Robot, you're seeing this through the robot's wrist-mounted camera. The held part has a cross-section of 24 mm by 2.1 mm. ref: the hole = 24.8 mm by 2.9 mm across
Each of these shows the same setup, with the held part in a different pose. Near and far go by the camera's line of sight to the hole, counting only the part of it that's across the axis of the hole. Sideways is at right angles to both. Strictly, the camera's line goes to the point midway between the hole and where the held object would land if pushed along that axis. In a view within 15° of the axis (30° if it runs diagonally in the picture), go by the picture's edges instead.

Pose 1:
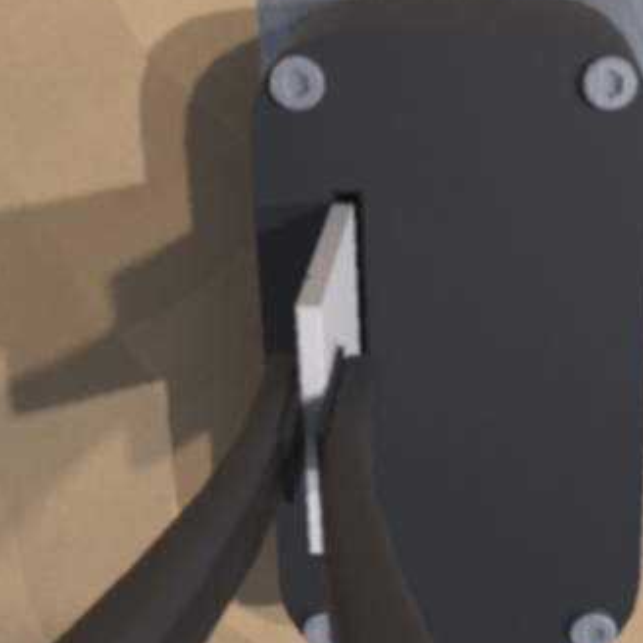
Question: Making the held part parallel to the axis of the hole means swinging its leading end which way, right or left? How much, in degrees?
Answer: 0°
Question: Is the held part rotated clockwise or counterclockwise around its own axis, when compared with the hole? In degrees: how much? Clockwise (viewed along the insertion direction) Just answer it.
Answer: 0°
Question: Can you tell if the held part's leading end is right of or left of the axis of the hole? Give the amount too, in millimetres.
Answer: 0 mm
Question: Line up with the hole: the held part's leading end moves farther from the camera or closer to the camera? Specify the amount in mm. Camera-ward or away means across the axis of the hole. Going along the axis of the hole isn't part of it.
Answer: 0 mm
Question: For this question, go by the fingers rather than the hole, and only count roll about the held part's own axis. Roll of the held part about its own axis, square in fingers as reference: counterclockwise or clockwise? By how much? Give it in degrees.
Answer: 0°

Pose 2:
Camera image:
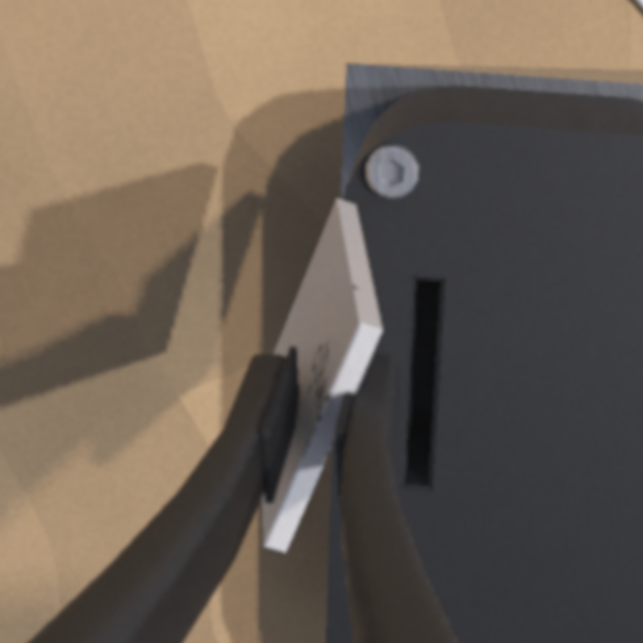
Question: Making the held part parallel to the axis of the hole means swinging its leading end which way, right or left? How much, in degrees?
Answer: 10° right
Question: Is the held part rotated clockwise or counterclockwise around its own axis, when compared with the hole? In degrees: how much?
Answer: 19° clockwise
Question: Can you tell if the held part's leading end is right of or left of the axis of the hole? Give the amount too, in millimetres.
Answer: 15 mm left
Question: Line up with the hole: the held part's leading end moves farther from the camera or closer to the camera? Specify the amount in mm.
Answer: 8 mm farther
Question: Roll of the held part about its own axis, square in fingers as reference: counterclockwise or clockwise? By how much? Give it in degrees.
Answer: 24° clockwise

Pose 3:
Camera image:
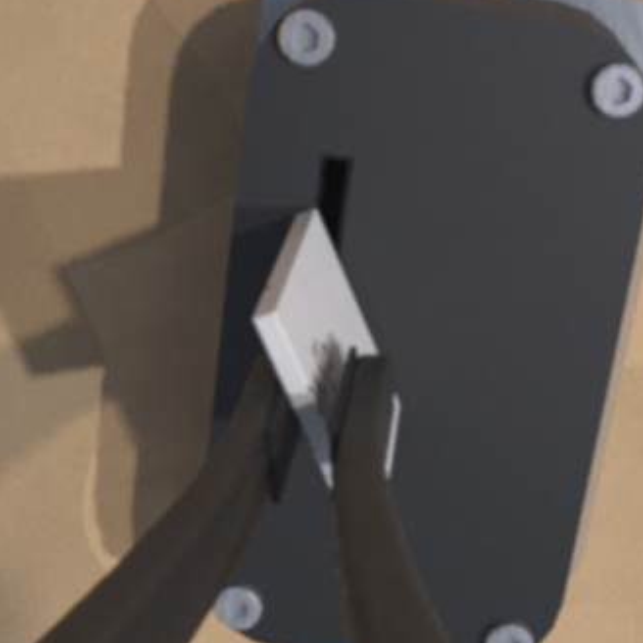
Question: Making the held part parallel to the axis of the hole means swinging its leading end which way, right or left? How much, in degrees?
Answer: 1° left
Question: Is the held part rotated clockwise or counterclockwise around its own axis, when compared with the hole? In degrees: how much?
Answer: 30° counterclockwise
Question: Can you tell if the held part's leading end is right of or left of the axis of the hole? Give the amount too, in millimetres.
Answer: 4 mm right
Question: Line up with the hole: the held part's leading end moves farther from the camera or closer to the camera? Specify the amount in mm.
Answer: 3 mm closer
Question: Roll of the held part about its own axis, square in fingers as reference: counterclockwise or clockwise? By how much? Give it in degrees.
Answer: 20° counterclockwise

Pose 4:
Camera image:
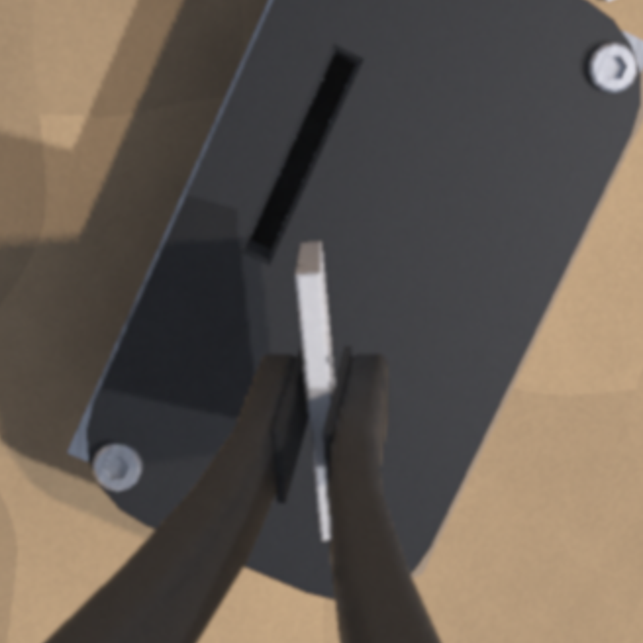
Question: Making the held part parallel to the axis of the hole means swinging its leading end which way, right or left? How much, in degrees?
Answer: 0°
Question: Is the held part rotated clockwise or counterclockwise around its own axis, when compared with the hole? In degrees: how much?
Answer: 30° counterclockwise
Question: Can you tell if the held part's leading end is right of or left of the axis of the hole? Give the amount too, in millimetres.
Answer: 2 mm right
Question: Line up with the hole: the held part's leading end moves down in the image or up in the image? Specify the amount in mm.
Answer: 21 mm up
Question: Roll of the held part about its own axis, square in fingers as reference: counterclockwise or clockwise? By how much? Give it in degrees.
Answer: 4° counterclockwise

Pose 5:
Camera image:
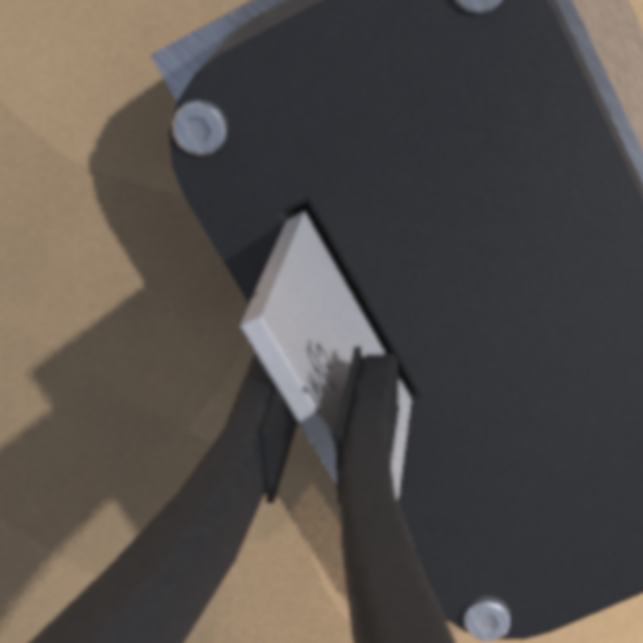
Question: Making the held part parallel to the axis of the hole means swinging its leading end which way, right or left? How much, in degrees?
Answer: 0°
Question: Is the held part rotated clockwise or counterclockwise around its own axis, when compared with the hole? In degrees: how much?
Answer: 0°
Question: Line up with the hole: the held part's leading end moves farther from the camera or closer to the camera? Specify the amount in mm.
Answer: 0 mm
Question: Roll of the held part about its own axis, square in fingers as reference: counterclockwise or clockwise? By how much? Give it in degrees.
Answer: 27° counterclockwise

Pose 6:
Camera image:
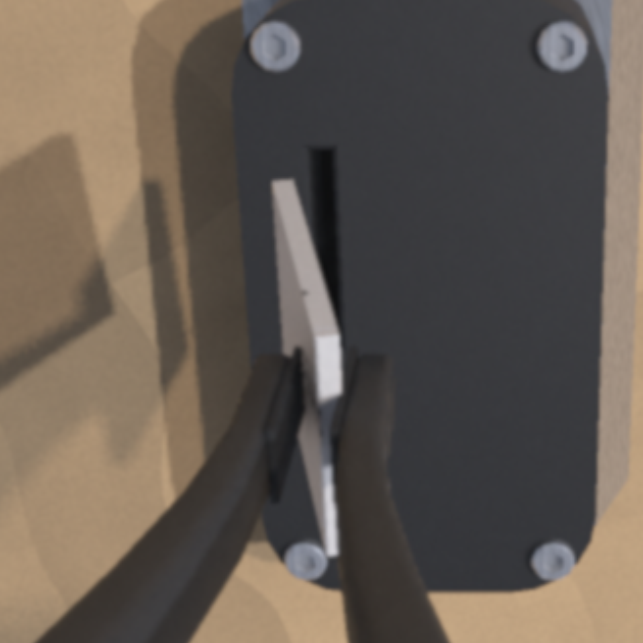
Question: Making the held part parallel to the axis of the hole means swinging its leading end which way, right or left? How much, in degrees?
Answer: 16° right
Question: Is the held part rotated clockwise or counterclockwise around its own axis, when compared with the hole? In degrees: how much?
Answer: 0°
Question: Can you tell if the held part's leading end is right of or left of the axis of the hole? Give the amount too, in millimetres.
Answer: 3 mm left
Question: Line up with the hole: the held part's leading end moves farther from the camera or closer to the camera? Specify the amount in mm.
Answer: 2 mm farther
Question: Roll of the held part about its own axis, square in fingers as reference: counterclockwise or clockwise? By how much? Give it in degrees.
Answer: 1° clockwise

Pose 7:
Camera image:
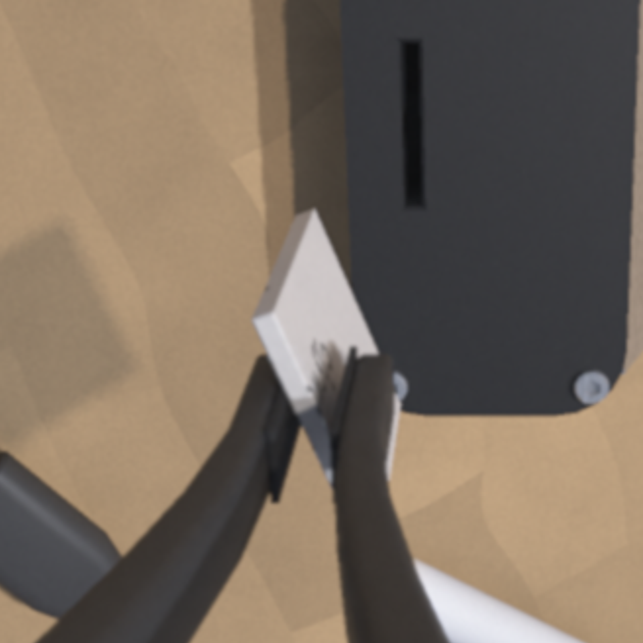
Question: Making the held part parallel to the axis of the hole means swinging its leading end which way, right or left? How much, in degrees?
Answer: 0°
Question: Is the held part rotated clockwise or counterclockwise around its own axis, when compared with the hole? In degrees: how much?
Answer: 21° counterclockwise
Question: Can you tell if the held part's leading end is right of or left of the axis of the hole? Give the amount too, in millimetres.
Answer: 3 mm left
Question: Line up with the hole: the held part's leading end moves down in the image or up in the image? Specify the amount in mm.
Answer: 5 mm up
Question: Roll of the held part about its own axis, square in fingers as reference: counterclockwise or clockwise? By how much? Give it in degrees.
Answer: 21° counterclockwise

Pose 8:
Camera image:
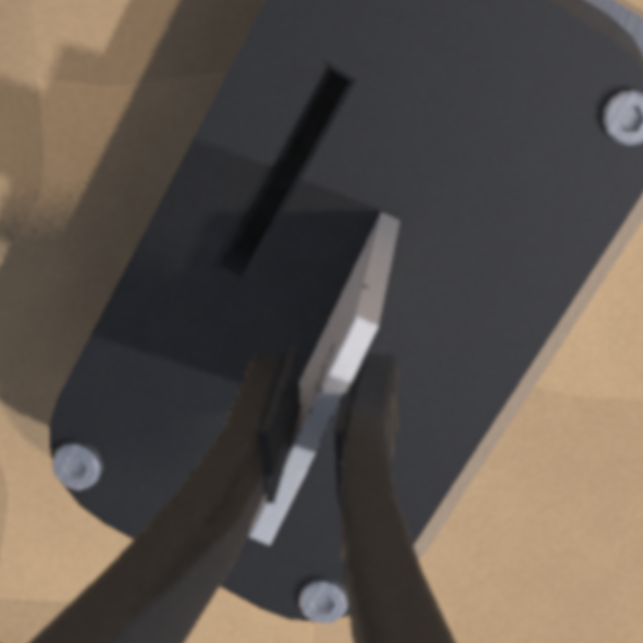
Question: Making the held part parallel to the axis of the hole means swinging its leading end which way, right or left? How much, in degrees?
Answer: 3° right
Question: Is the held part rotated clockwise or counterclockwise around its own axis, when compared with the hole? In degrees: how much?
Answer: 4° counterclockwise
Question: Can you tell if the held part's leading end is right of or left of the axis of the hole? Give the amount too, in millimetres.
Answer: 6 mm right
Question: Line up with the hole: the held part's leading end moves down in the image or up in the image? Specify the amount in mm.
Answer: 15 mm up
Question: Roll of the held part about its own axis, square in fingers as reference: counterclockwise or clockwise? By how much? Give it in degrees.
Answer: 26° clockwise
